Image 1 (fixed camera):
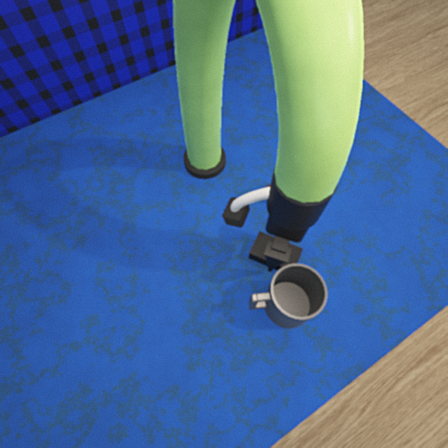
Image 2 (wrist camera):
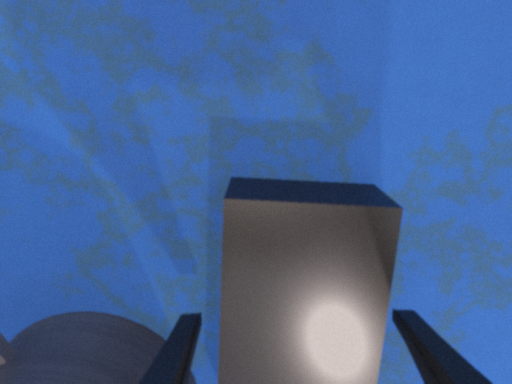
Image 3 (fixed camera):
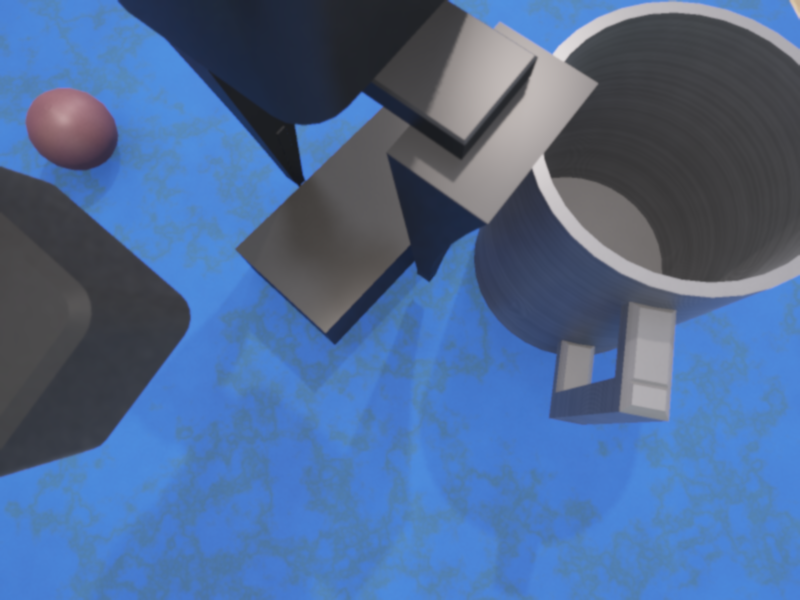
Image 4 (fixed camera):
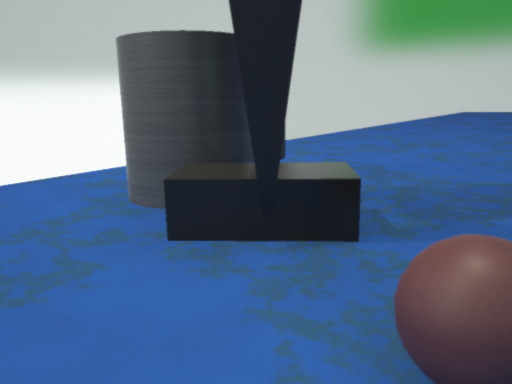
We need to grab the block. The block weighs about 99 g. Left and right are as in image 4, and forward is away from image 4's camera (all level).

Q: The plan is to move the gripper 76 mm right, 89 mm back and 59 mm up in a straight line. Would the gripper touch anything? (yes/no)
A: yes
